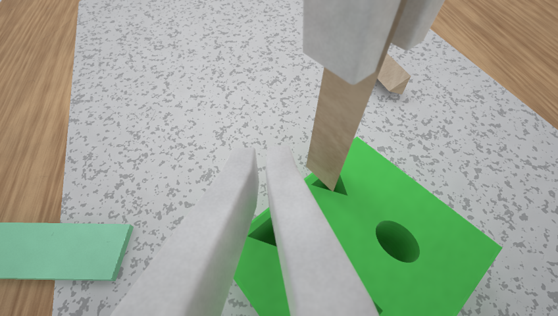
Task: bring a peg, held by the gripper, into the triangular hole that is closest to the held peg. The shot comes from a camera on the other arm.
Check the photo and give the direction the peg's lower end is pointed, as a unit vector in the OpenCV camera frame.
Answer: [-0.03, 0.59, 0.81]

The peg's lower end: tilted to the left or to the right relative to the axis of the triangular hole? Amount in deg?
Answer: Left, 1°

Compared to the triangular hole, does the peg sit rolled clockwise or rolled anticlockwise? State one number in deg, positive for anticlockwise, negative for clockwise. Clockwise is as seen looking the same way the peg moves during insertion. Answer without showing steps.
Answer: -31

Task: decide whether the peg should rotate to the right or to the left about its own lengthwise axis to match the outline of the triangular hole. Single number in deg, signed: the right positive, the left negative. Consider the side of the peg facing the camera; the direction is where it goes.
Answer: 31

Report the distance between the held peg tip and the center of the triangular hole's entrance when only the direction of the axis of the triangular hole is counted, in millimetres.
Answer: 8.4 mm

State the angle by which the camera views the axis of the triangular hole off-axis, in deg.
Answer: 30°

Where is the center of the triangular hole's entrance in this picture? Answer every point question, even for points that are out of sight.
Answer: (331, 181)

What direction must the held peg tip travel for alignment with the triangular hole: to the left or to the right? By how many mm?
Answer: Right, 3.4 mm

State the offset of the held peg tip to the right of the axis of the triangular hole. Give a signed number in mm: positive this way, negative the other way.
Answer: -3.4

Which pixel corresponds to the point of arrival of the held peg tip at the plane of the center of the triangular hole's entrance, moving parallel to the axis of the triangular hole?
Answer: (324, 181)

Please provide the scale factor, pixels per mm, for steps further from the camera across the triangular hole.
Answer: 1.7

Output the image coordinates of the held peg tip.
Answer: (326, 172)

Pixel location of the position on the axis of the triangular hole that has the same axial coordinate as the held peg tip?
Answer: (334, 172)

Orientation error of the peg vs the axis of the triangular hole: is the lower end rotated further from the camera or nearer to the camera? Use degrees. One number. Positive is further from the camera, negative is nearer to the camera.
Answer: -3

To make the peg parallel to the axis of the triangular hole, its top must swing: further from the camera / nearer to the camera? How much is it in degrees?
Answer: Nearer, 3°

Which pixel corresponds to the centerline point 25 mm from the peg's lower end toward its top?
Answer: (336, 140)
